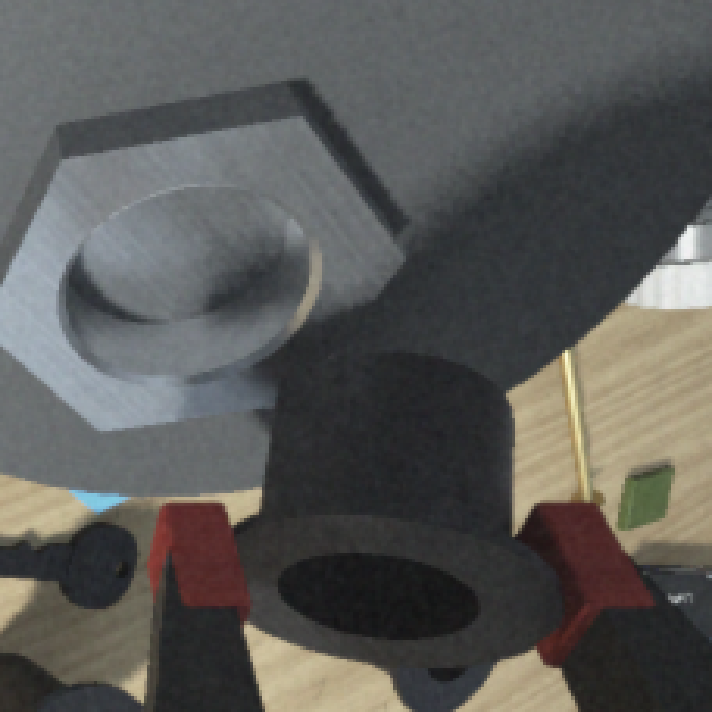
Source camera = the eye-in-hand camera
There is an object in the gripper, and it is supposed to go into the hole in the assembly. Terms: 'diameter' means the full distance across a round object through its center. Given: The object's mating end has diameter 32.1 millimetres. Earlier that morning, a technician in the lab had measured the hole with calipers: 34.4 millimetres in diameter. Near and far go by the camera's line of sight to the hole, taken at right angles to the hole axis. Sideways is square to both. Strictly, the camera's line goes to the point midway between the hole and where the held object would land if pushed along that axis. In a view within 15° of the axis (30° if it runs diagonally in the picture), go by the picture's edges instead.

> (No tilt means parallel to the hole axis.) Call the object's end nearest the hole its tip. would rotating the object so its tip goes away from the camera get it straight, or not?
yes
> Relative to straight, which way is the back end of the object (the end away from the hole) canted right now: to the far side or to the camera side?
Far side
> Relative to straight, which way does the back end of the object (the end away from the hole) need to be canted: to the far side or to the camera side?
Camera side
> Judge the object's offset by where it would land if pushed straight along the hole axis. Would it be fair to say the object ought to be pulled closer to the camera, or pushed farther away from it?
pulled
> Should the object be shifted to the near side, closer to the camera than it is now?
Yes
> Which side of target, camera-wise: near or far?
Far.
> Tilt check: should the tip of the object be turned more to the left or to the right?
left
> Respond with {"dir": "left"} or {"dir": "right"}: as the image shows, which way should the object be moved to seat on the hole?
{"dir": "left"}
